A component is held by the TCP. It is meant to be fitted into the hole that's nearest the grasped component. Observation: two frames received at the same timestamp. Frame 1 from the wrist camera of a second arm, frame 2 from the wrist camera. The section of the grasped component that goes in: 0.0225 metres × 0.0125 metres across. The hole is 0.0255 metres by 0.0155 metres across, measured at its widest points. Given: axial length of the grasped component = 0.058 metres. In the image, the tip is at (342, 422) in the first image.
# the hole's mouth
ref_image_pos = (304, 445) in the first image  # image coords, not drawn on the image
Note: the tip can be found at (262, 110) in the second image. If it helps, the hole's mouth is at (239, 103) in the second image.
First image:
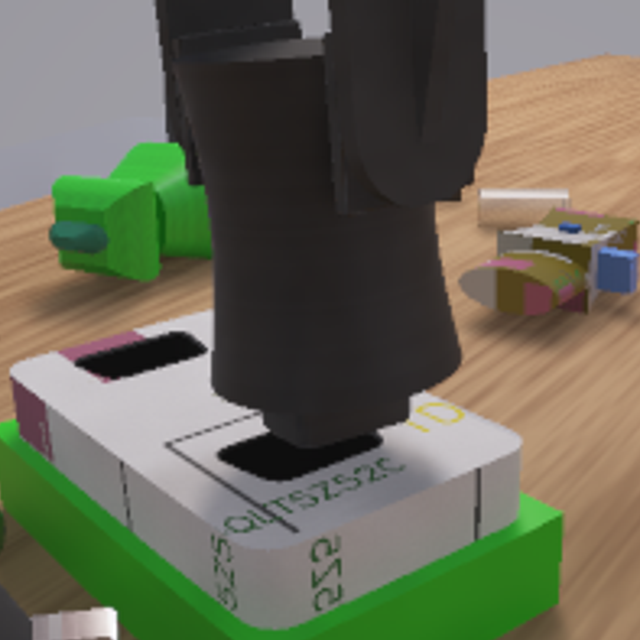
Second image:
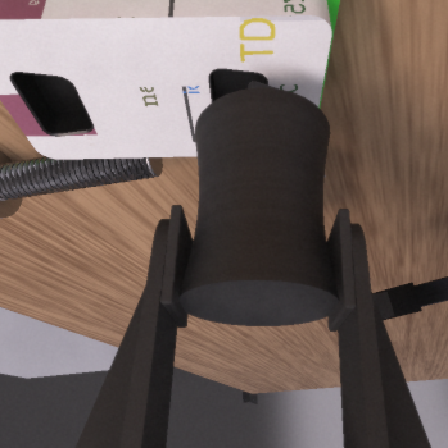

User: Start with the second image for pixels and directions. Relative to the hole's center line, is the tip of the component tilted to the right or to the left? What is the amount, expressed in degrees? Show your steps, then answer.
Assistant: Tip at (262, 110)
50 mm back along its center line: (259, 275)
If it were straight, that would be at (270, 272)
The difference has a component of 11.4 px to the left
At about 4.22 px/mm, that's 11.4 / 4.22 = 2.7 mm
Its tail end leans asin(2.7 / 50) = 3° that way, so its tip points to the right
Answer: right, 3°
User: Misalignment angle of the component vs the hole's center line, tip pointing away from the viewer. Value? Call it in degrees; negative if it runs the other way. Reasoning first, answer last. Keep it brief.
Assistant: If it were straight, the component would be seen about 47° from end-on
It's seen about 49° from end-on
Its tail end leans 49 - 47 = 2° away from the viewer, so its tip points toward the viewer
Answer: -2
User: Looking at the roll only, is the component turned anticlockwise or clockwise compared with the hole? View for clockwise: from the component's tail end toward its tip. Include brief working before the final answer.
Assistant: Across its tip, its midline runs from (242, 107) to (282, 114)
Matched to the hole, that would run from (241, 110) to (283, 111)
So it's rolled about 12° clockwise
Answer: clockwise
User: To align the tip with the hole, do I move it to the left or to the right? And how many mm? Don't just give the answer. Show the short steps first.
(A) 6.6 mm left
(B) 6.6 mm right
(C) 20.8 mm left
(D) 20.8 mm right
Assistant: Tip at (262, 110), hole at (239, 103)
Gap along the axis ≈ 5.5 mm
Pushed straight in, it lands at (262, 96)
Its miss has a component of 22.6 px to the right
Scale that way ≈ 3.4 px/mm
Offset = 22.6 / 3.4 = 6.6 mm
Answer: A
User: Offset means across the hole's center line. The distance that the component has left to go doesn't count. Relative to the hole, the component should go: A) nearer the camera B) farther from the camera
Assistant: B
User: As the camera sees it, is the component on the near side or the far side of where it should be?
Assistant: the near side
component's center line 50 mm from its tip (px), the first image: (312, 99)
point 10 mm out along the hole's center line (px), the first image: (302, 388)
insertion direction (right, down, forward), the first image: [0.00, 0.93, 0.38]
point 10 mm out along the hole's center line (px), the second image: (240, 129)
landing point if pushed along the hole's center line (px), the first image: (343, 454)
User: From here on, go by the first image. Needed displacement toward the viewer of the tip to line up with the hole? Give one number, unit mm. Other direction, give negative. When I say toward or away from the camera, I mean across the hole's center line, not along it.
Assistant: -3.7
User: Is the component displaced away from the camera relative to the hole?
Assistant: No
